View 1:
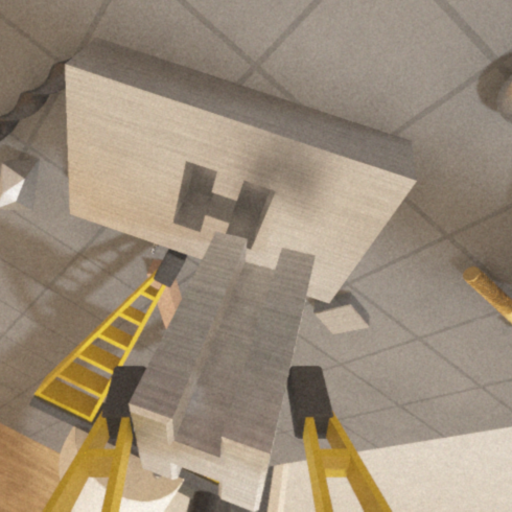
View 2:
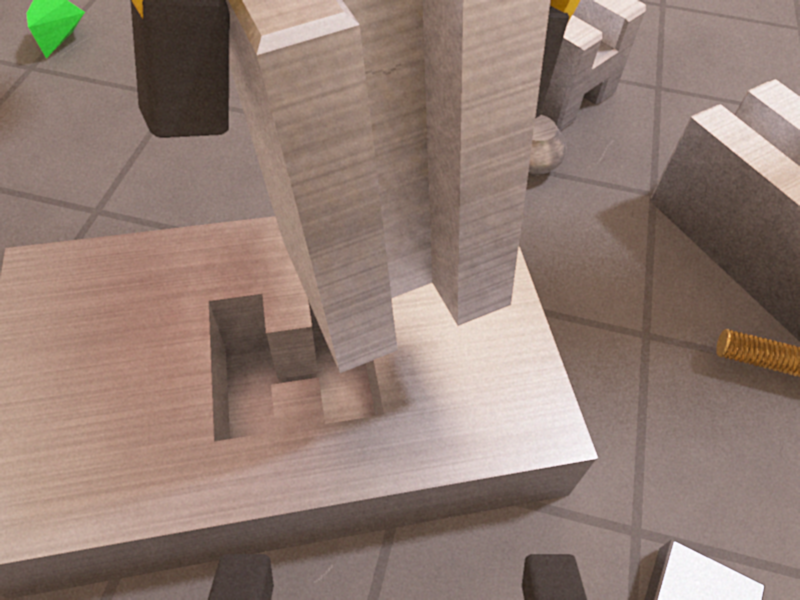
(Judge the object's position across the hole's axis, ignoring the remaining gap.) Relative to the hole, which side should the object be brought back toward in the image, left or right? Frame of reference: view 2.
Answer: Left

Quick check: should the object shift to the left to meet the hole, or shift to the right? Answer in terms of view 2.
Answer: It should shift to the left.

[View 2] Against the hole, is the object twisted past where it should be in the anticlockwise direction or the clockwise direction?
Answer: anticlockwise

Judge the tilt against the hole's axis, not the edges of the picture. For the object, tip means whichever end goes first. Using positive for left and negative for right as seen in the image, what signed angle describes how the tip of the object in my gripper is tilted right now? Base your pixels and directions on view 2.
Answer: -5°

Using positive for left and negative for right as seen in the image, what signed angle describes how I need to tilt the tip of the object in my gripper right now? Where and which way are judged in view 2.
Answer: 5°

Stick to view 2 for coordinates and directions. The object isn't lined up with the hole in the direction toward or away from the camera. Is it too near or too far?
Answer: Too far

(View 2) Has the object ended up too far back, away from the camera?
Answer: Yes

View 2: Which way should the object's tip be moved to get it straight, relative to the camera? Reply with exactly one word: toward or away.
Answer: away

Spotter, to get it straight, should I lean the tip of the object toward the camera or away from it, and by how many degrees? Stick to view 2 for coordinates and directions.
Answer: Away from the camera, 2°
